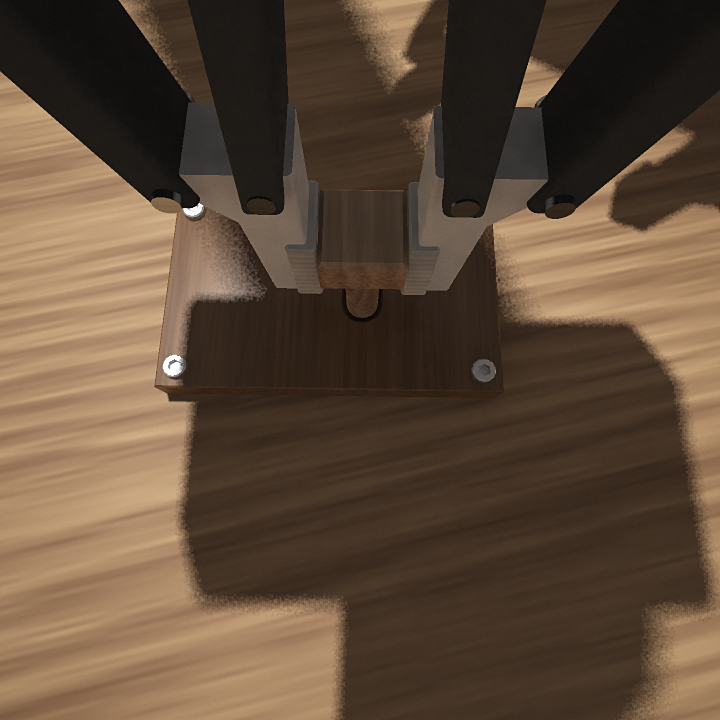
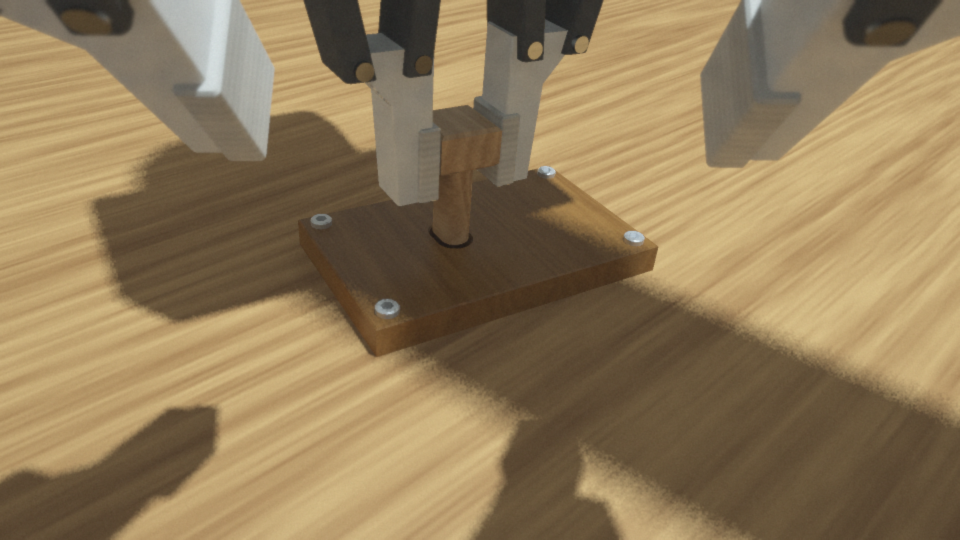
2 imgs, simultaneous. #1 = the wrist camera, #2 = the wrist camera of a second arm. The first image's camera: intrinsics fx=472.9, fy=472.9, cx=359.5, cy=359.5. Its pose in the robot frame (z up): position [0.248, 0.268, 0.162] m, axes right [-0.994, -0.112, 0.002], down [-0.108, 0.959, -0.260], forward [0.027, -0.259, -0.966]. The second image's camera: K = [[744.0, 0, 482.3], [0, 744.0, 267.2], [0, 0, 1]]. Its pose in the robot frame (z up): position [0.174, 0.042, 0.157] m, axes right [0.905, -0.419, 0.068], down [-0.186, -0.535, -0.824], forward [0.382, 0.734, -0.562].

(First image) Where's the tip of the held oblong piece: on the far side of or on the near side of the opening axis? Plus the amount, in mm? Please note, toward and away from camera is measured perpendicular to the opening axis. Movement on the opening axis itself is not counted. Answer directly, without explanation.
0 mm
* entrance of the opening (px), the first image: (362, 295)
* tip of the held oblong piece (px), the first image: (362, 296)
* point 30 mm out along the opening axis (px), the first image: (363, 242)
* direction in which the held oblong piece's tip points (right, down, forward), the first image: [0.00, 0.26, 0.97]
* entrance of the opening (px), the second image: (450, 234)
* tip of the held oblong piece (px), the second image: (450, 233)
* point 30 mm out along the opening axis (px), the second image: (455, 143)
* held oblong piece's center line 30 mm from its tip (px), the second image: (455, 142)
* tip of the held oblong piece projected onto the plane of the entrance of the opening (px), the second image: (450, 234)
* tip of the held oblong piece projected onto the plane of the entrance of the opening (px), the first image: (362, 296)
